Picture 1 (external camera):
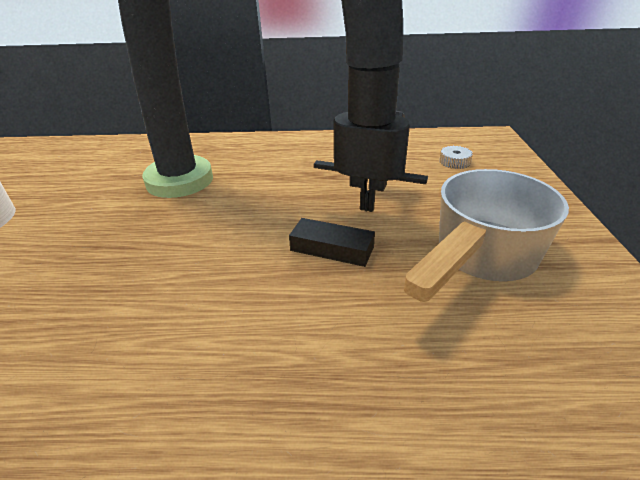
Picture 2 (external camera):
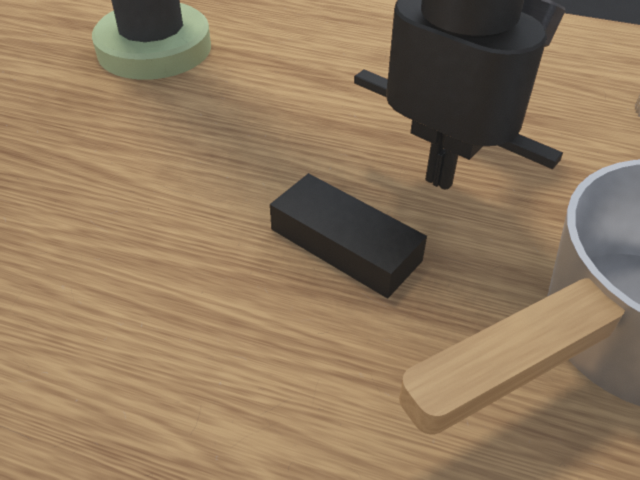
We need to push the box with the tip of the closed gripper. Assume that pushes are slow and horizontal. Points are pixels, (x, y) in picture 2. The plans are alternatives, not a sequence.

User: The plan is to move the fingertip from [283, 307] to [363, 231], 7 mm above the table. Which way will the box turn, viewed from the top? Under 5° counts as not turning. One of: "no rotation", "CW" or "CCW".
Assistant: CCW

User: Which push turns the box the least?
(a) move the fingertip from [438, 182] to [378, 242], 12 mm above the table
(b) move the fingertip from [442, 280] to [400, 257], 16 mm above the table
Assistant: (b)

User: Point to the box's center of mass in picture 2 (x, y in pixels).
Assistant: [345, 232]

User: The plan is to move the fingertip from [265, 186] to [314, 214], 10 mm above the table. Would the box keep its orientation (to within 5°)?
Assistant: Yes

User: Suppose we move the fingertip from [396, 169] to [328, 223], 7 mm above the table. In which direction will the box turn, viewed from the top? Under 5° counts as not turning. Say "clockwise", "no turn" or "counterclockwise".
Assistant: counterclockwise

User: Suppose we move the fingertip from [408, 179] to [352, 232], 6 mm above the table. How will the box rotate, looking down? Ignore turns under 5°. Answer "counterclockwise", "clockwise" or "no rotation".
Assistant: no rotation

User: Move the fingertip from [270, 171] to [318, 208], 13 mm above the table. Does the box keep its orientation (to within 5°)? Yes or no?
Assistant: Yes

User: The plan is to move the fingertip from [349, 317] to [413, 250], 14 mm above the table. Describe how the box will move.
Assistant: It slides, and turns counterclockwise by about 30° (seen from above).

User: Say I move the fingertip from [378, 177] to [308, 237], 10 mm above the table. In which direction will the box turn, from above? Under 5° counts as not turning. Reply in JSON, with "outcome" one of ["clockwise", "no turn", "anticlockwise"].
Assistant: {"outcome": "anticlockwise"}

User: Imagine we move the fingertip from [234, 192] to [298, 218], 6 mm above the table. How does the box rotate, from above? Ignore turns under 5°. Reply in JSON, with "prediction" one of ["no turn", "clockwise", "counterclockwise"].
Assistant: {"prediction": "no turn"}

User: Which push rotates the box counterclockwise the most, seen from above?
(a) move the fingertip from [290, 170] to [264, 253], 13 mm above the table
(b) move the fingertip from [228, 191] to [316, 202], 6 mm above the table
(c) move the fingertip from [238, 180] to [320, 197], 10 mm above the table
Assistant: (a)
